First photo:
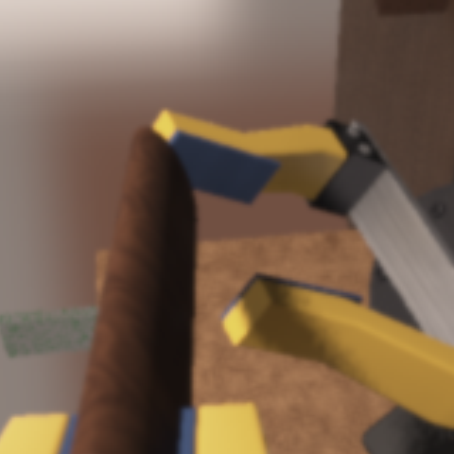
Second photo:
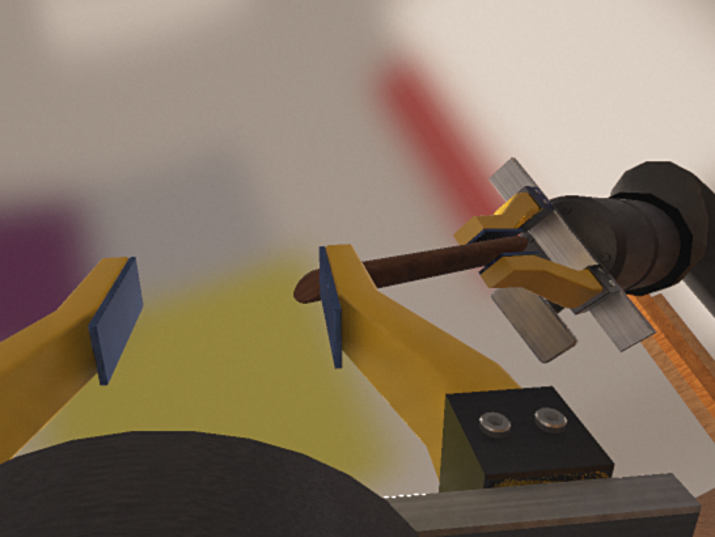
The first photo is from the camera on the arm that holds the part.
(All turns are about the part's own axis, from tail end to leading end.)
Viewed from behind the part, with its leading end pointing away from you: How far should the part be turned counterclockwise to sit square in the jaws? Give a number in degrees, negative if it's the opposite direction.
-15.4

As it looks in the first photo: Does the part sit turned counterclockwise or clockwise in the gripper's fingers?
counterclockwise

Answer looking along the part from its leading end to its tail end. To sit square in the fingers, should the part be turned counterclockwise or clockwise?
counterclockwise
